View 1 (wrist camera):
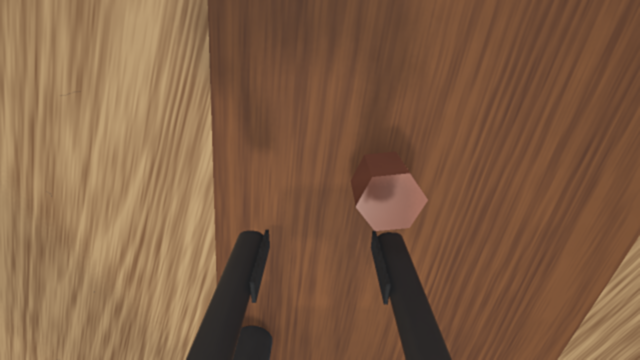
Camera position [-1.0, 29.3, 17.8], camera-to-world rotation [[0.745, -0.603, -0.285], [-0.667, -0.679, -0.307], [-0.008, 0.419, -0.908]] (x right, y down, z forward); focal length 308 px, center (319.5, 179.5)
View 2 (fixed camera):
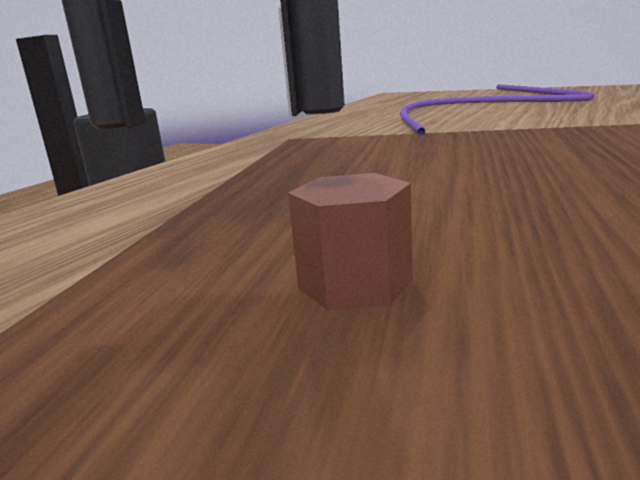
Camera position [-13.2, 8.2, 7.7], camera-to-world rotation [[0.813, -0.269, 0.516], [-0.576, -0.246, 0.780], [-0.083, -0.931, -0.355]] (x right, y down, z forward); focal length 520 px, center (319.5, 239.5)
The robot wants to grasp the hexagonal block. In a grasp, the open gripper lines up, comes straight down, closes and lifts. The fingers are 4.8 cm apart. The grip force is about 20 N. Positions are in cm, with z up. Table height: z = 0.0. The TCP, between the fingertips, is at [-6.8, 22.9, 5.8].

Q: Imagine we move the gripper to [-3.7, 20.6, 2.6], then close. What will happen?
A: It's held firmly, and lifts cleanly.

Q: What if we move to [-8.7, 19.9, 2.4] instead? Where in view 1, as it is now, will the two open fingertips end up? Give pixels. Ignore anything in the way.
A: [292, 252] and [369, 253]
